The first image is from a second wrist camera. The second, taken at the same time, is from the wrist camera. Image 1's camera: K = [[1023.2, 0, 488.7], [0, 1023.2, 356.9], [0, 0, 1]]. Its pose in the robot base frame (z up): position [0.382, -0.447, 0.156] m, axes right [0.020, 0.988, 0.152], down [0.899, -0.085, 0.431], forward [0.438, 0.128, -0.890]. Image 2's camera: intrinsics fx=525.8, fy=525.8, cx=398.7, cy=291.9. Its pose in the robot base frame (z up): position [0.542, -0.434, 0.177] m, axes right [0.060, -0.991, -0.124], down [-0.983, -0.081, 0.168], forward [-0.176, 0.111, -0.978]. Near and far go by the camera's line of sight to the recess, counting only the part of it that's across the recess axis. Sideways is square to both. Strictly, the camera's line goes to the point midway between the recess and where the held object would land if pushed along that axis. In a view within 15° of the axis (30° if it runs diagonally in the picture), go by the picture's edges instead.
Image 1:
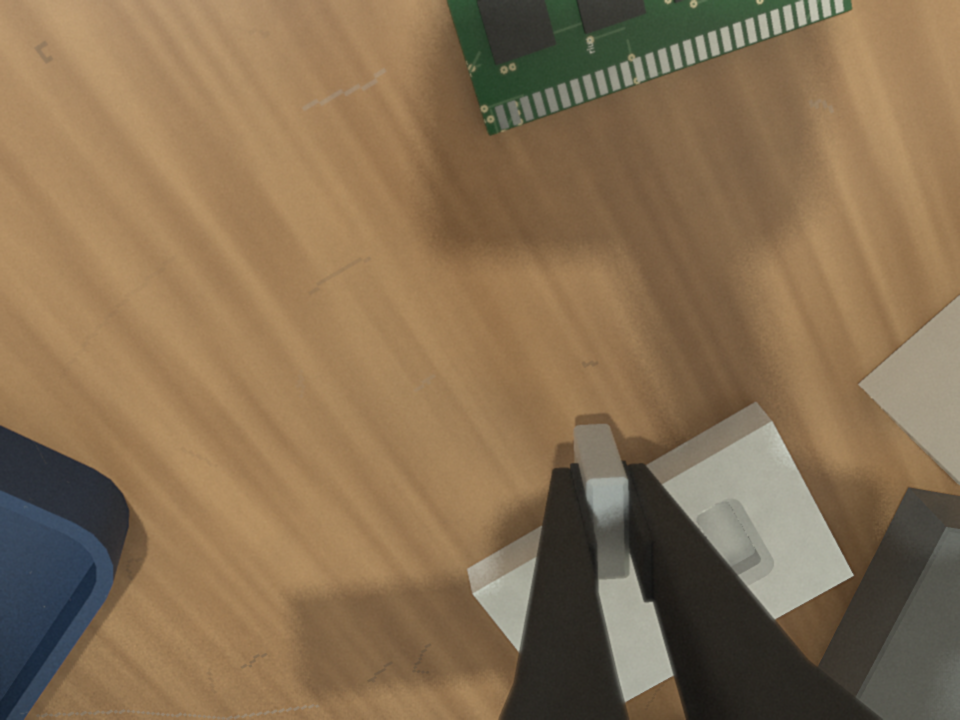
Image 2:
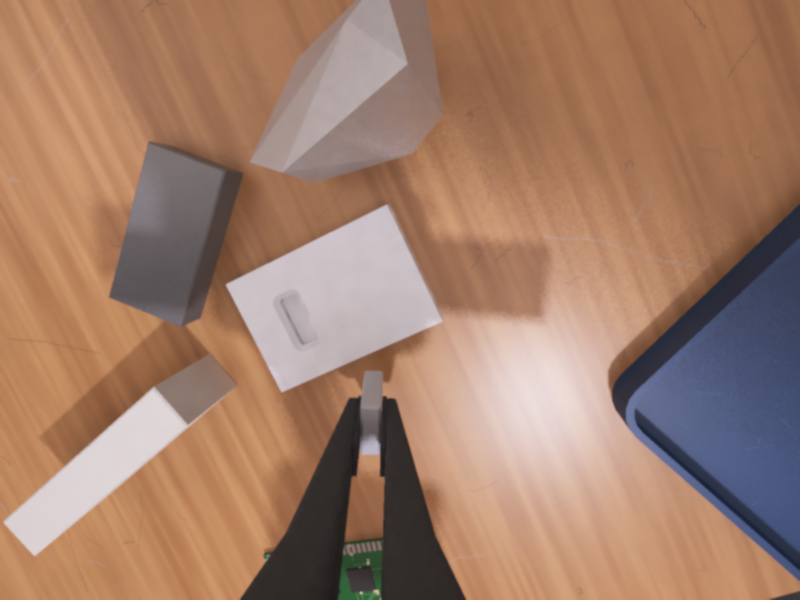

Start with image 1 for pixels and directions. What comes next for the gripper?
Swing the held workpiece's rear end 3° to the right and 11° away from the viewer, pivoting on its leading end. Turn it 28° anticlockwise, as seen from its rear end. Shift the held workpiece 15 mm to the right and 32 mm away from the viewer. Then slide it straight in.

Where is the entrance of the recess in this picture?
(732, 545)

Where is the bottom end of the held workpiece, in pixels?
(592, 468)

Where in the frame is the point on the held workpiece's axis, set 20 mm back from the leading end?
(606, 521)

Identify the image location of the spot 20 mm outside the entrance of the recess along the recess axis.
(775, 615)

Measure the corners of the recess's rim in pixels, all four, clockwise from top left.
(697, 523), (730, 504), (766, 567), (735, 584)

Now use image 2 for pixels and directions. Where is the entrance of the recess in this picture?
(297, 320)

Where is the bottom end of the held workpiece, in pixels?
(373, 392)

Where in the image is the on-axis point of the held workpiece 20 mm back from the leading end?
(371, 425)

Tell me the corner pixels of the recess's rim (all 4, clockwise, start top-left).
(276, 301), (294, 293), (317, 339), (300, 347)

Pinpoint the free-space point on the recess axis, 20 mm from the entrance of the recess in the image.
(276, 335)

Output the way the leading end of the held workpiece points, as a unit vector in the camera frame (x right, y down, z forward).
[-0.01, -0.32, 0.95]

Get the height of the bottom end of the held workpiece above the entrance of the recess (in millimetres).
3 mm

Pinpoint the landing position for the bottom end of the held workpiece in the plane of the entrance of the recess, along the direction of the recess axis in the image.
(374, 389)

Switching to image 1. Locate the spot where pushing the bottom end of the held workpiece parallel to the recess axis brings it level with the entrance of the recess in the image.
(589, 461)

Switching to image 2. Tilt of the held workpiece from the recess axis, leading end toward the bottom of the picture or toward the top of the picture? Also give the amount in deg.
up, 9°

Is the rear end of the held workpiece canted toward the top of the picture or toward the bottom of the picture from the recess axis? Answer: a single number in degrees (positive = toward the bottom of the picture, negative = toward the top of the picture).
9
